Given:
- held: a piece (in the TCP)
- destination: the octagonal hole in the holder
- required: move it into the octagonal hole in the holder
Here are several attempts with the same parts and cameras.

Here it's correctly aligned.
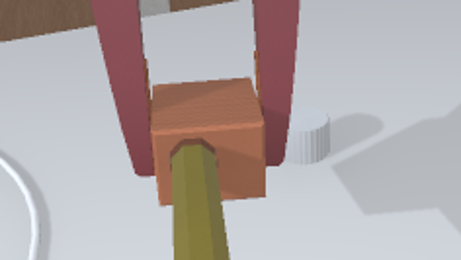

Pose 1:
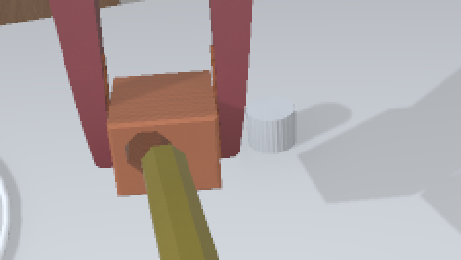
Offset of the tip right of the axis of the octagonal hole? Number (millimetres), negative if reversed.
5.1
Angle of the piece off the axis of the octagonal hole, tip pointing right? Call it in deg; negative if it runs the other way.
-7
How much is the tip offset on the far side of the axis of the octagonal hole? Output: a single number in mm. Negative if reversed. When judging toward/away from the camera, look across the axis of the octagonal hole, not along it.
-2.7
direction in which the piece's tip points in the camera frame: [-0.19, -0.50, 0.84]

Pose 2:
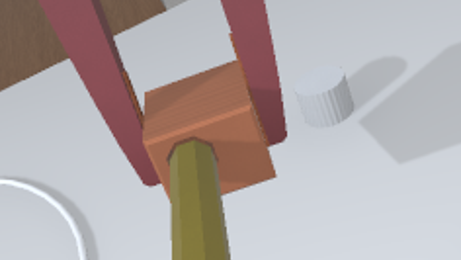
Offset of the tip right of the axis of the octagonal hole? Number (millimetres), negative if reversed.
0.1
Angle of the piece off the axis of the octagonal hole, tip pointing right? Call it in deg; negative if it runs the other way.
0
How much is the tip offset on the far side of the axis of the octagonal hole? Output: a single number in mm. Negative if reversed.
0.2
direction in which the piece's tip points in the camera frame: [-0.07, -0.52, 0.85]

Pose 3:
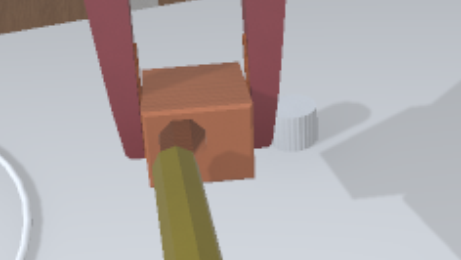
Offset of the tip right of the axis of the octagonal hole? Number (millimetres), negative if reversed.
-3.5
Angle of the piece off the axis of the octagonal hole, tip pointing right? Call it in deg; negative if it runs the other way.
-3
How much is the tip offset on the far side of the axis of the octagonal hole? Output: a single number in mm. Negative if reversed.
4.6
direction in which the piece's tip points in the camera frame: [-0.14, -0.49, 0.86]

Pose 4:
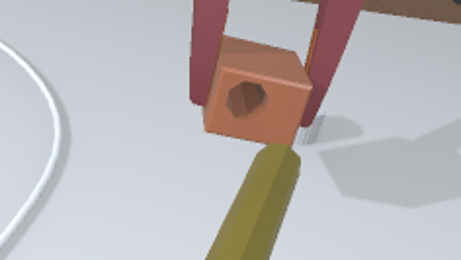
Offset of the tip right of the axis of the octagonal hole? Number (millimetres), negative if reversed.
5.5
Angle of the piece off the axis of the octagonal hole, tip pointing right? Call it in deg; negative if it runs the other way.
19
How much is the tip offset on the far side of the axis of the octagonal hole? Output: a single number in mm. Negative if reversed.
-1.2
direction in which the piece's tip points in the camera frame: [0.27, -0.50, 0.82]

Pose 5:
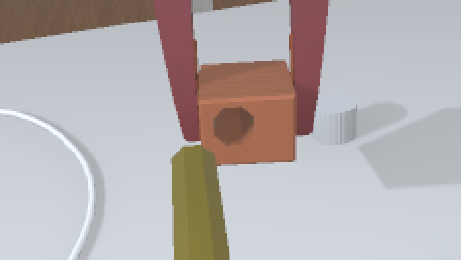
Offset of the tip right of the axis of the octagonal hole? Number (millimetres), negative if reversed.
-15.4
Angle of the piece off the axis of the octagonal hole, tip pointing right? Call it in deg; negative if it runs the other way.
-4
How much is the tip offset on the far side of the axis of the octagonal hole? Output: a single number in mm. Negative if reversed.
-6.1
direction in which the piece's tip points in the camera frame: [-0.07, -0.50, 0.86]

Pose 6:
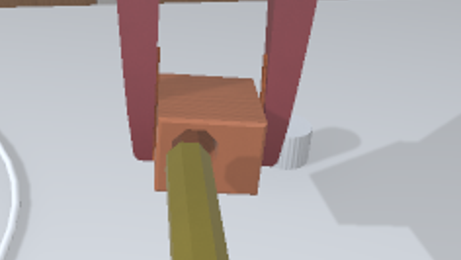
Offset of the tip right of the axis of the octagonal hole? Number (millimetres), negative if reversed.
-2.8
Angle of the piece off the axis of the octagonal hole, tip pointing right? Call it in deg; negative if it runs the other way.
-1
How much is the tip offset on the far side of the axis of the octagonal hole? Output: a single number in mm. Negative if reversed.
-2.3
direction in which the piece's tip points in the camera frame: [-0.09, -0.51, 0.85]

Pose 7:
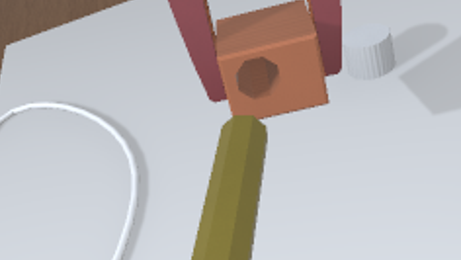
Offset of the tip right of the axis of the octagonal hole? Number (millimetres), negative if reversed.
-7.2
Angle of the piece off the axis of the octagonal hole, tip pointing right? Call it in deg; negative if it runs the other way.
9
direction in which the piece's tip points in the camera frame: [0.13, -0.63, 0.76]
